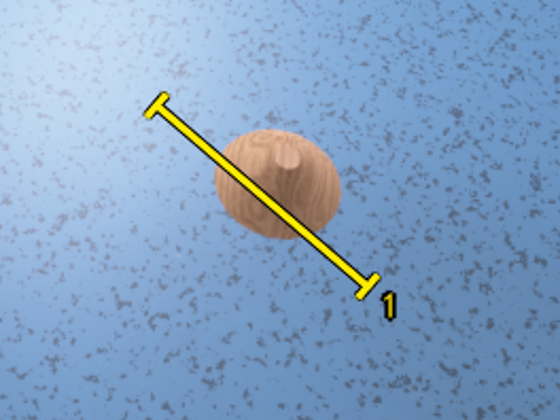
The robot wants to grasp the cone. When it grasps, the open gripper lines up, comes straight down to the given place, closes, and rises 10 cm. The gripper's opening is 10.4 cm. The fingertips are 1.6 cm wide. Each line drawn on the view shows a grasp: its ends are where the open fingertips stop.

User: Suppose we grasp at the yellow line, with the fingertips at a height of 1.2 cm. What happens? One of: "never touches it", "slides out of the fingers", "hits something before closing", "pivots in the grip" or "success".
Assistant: slides out of the fingers
